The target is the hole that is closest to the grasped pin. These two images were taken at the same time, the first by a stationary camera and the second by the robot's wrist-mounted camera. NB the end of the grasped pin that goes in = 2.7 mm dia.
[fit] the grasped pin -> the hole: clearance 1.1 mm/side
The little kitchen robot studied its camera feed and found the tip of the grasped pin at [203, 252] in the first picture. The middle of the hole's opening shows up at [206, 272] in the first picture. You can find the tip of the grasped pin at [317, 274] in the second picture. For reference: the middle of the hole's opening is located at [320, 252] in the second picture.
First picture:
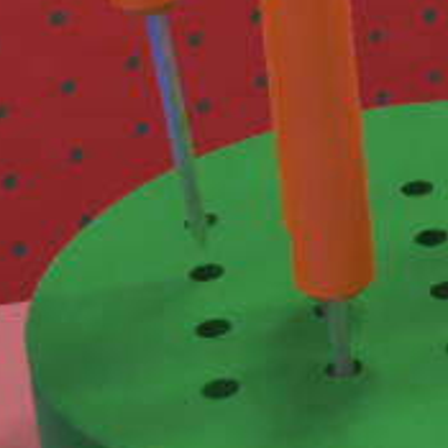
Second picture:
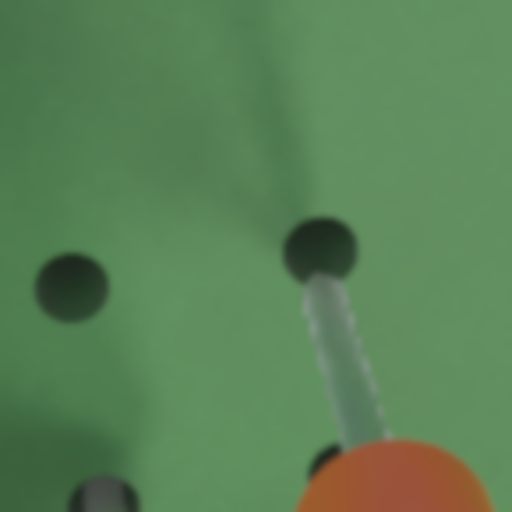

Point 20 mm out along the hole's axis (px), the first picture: [191, 144]
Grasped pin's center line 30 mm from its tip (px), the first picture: [163, 59]
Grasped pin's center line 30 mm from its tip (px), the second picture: [371, 460]
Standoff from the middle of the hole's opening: 4 mm
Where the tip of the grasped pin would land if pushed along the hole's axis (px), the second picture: [311, 252]
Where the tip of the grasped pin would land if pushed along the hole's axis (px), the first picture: [206, 274]
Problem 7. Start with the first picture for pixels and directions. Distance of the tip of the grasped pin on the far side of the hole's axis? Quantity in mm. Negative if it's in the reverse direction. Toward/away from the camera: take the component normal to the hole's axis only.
-1
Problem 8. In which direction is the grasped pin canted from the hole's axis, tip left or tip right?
Right
